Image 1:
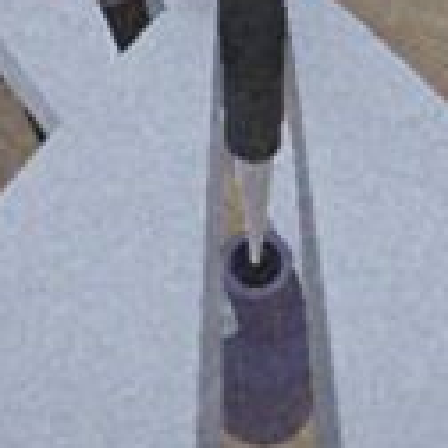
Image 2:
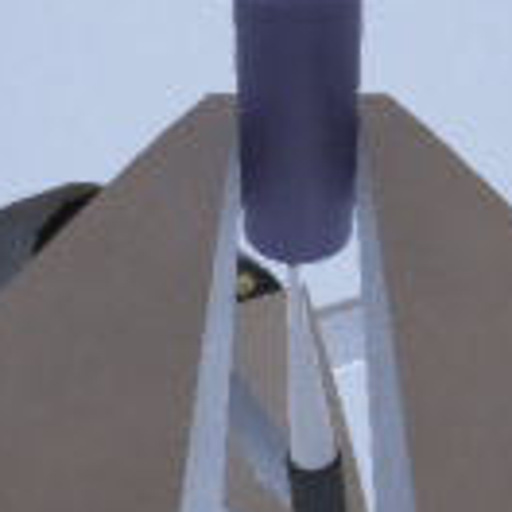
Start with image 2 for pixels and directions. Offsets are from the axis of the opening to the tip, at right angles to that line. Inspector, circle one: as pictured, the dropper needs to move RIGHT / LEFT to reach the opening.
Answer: Right
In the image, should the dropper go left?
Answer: No
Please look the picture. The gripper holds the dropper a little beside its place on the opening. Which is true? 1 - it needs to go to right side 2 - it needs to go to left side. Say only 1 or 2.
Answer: 1
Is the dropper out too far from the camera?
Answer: Yes
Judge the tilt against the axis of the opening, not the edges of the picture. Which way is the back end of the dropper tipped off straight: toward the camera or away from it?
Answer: The back end is tipped toward the camera.
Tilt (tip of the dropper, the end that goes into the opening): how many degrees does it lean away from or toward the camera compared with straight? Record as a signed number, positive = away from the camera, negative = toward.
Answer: 10°
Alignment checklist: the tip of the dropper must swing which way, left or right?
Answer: right
